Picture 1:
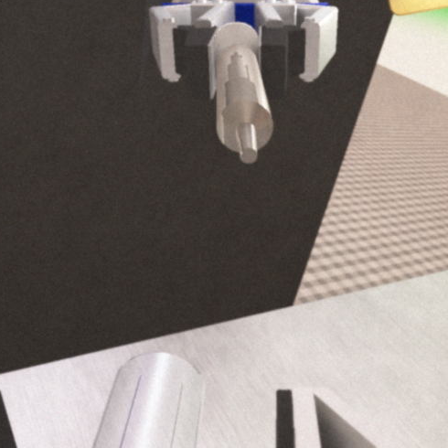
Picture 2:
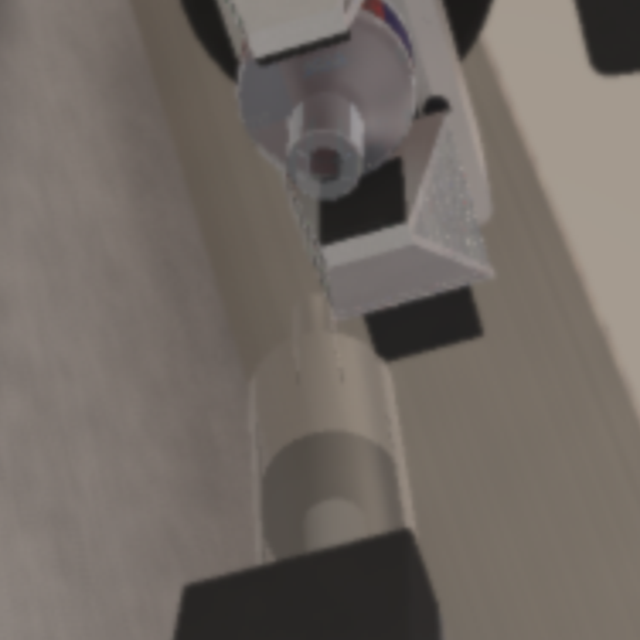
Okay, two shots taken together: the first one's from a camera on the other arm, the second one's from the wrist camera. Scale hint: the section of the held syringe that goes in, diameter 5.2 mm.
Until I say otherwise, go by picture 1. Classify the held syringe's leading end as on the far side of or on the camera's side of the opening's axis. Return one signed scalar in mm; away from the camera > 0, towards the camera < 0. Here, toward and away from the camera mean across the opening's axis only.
-4
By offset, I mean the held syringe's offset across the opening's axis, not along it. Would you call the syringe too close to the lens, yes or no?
Yes
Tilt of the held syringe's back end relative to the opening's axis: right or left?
Left
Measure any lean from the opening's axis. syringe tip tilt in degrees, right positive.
5
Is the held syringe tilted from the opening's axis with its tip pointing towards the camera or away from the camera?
Away
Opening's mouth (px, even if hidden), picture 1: [160, 384]
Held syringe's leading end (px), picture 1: [248, 155]
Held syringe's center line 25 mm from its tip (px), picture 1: [243, 117]
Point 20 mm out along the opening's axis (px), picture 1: [183, 284]
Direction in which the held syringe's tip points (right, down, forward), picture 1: [0.08, 0.46, -0.88]
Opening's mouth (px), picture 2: [324, 165]
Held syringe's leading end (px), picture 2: [312, 309]
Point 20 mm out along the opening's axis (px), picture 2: [323, 219]
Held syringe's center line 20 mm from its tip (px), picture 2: [322, 405]
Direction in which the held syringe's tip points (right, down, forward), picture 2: [-0.10, -0.61, 0.79]
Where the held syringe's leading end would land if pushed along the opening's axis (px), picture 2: [320, 104]
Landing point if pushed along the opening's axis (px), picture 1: [232, 371]
